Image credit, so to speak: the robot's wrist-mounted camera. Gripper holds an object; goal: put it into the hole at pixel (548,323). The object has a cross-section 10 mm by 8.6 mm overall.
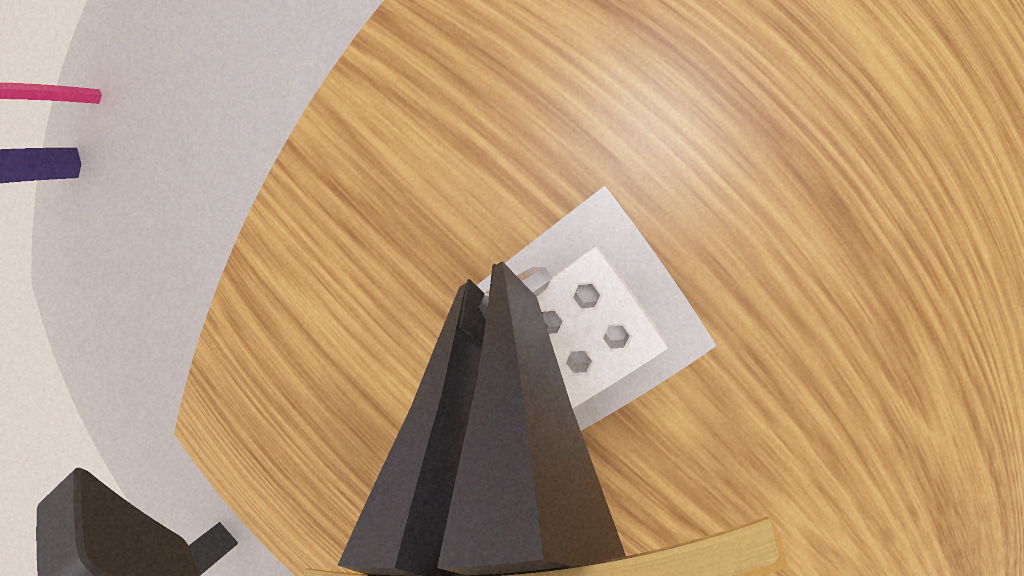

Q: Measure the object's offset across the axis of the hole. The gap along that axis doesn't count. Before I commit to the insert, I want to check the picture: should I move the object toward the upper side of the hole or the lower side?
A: Move it toward the lower side in the picture.

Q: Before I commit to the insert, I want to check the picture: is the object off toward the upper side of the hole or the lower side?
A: It's off toward the upper side in the picture.

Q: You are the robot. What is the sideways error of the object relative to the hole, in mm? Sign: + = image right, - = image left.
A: -3.4 mm

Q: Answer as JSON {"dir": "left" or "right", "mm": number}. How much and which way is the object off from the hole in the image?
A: {"dir": "left", "mm": 3.4}

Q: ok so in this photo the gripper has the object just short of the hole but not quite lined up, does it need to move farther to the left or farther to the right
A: farther to the right

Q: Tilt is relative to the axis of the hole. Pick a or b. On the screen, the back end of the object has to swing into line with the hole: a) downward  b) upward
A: b

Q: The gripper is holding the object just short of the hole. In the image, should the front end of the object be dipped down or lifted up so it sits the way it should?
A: down

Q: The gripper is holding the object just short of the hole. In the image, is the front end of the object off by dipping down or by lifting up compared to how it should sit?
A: up

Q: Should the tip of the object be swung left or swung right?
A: It should be swung left.

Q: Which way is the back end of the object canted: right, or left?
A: It's canted left.

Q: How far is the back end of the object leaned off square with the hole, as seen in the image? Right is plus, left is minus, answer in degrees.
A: -9°

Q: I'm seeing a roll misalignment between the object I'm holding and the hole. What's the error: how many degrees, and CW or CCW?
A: 7° CW
